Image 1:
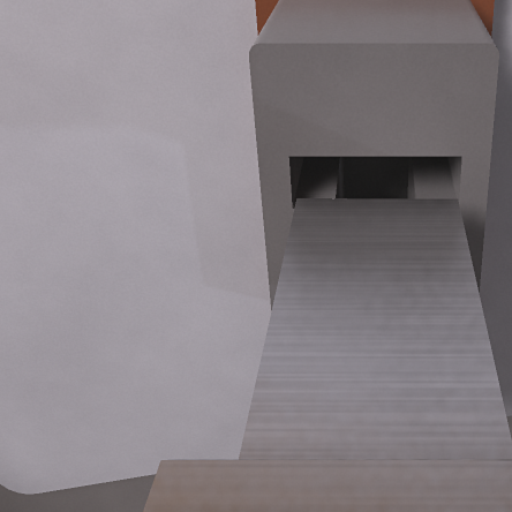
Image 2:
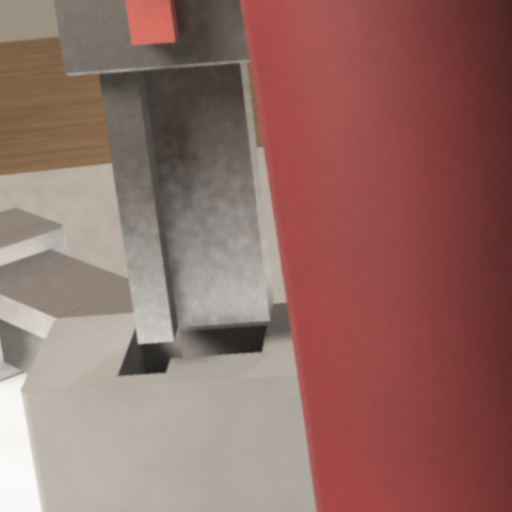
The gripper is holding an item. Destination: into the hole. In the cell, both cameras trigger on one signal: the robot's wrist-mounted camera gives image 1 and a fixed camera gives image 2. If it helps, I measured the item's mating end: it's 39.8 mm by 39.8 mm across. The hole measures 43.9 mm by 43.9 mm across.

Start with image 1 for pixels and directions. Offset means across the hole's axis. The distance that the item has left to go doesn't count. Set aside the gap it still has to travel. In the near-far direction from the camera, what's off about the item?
It's too far from the camera.
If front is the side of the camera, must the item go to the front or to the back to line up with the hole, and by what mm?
To the front, 5.3 mm.
